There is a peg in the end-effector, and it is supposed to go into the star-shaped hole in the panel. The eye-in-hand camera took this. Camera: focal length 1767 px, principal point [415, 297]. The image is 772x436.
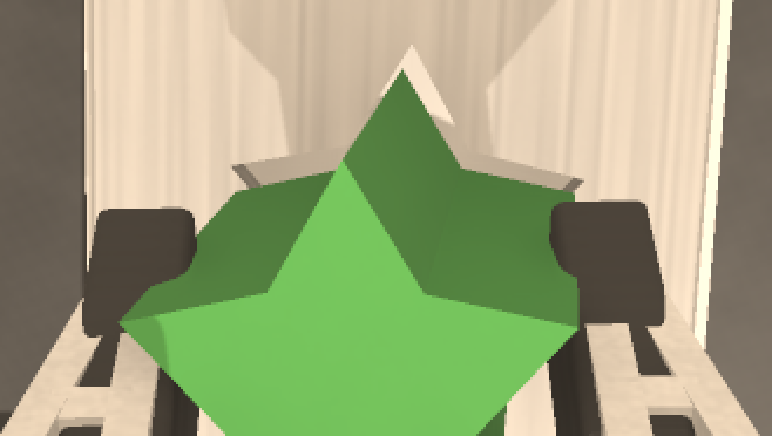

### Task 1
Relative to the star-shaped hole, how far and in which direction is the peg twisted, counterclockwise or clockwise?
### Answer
It's twisted 3° counterclockwise.
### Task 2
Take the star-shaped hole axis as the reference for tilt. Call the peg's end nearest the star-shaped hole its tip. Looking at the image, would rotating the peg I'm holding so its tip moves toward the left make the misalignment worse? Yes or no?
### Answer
No
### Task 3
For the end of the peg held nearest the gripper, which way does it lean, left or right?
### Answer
left
